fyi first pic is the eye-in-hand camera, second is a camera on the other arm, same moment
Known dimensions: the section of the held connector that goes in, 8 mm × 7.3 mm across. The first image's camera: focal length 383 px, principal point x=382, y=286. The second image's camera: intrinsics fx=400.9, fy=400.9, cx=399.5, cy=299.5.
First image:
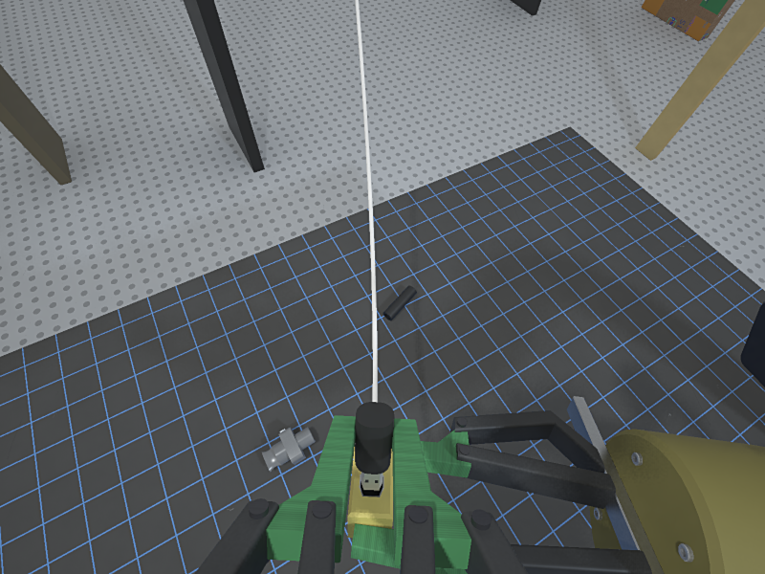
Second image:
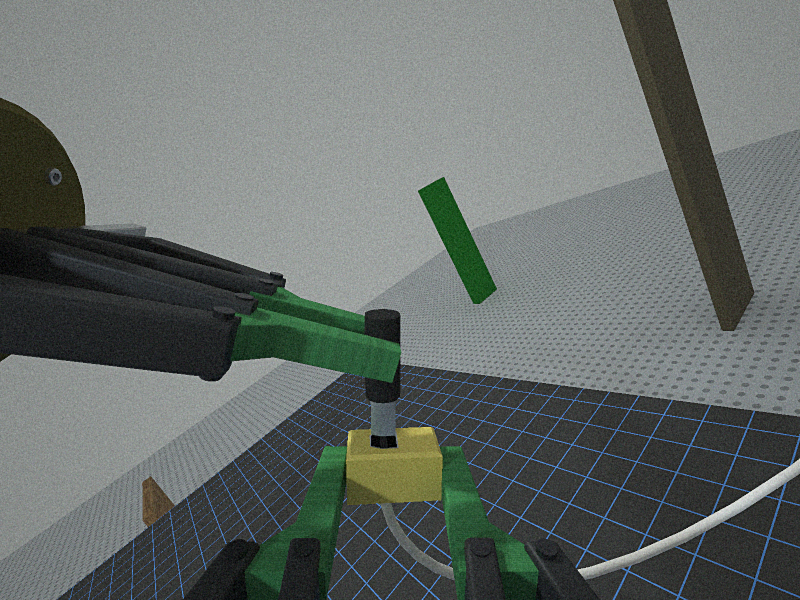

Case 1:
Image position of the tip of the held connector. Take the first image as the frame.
x=371, y=480
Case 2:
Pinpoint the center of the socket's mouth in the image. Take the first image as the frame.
x=371, y=485
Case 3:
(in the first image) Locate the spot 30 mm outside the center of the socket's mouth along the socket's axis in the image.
x=374, y=435
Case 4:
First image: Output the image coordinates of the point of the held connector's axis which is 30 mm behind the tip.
x=374, y=428
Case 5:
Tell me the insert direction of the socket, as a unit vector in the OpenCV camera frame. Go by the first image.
[-0.04, 0.85, 0.53]
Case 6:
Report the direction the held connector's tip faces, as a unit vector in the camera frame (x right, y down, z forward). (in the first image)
[-0.04, 0.85, 0.53]
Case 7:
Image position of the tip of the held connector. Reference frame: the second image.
x=382, y=429
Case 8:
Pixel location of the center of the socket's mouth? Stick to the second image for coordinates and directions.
x=383, y=440
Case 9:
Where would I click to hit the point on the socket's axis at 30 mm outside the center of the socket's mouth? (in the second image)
x=383, y=349
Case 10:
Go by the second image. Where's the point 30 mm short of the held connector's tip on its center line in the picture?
x=382, y=337
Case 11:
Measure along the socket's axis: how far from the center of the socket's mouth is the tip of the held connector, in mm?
3.6 mm
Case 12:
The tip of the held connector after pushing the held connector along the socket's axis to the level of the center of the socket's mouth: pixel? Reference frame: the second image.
x=382, y=440
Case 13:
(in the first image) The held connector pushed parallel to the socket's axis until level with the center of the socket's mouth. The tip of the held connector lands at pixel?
x=371, y=486
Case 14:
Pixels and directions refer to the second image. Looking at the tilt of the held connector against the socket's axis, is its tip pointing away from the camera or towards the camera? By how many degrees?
0.0°
